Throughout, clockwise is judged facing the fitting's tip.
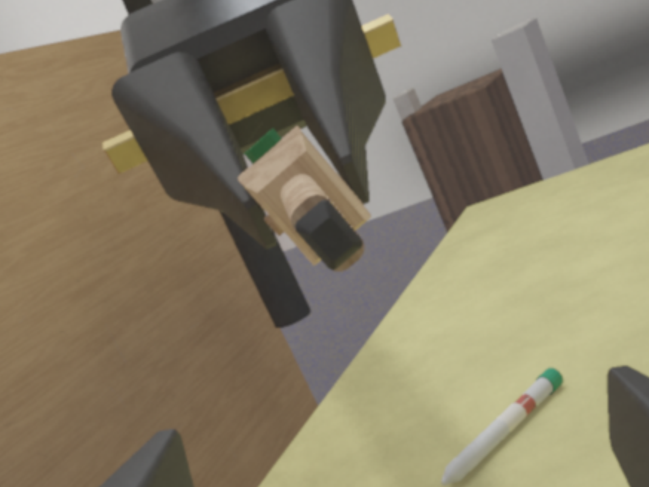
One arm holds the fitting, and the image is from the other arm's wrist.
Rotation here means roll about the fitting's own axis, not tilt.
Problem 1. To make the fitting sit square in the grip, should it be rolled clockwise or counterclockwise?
clockwise
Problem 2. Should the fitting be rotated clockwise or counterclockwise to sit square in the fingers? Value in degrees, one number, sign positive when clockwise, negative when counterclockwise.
16
